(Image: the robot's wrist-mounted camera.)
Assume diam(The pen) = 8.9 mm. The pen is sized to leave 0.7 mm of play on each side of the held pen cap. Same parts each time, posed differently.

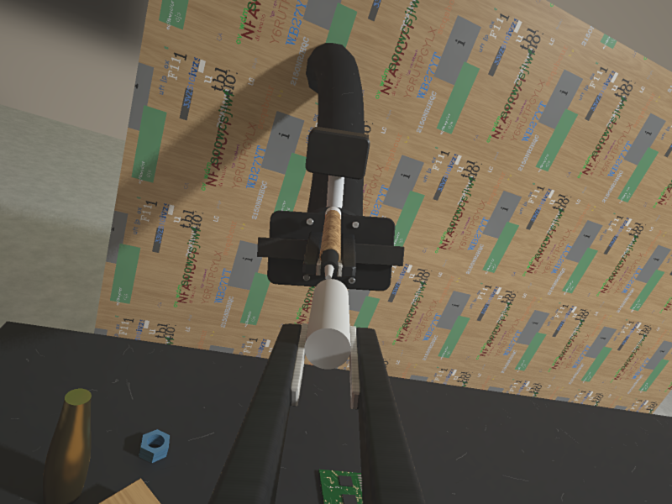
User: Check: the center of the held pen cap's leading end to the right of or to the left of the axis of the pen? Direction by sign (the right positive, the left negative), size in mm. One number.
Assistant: 1.5
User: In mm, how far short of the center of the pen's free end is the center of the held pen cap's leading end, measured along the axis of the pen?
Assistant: 19.2 mm

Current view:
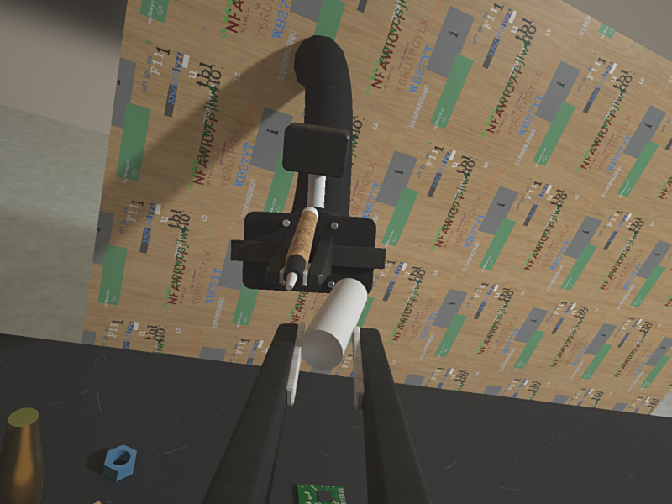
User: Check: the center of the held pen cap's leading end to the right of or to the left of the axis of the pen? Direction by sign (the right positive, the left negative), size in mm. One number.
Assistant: 24.8
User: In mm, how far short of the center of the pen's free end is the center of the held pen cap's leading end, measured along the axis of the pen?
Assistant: 4.4 mm

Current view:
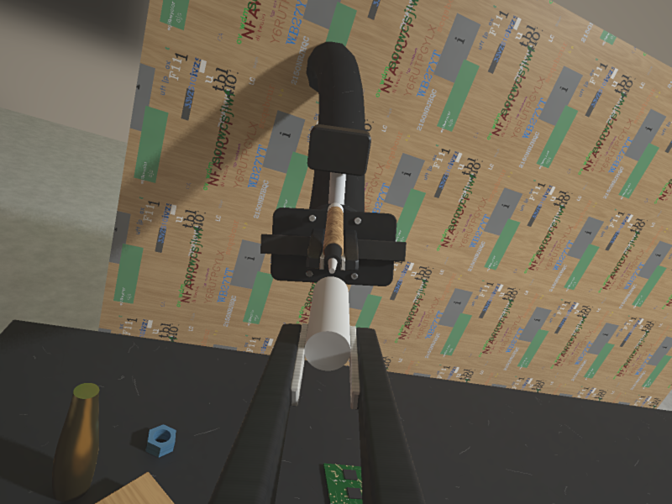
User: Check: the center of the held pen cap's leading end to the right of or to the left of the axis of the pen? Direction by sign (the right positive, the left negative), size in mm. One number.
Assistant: 0.0
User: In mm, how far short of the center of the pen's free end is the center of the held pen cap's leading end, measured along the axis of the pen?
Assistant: 22.7 mm

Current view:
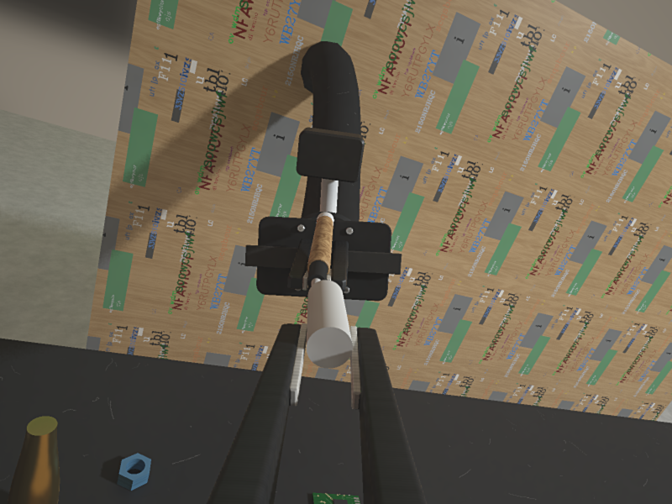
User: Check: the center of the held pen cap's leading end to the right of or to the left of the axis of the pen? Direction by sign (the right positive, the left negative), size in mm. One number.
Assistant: 4.3
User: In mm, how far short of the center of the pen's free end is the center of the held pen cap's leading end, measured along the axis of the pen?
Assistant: 0.8 mm

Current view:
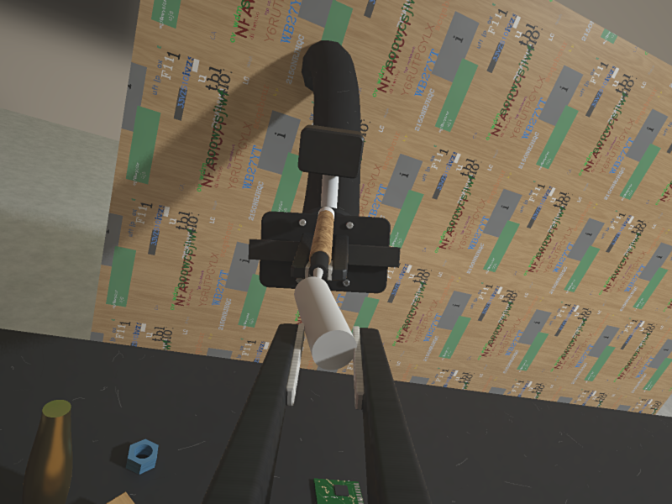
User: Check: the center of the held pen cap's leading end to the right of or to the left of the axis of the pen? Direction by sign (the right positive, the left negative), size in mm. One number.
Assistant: -1.5
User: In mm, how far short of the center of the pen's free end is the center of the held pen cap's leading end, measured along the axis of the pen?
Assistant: 10.9 mm
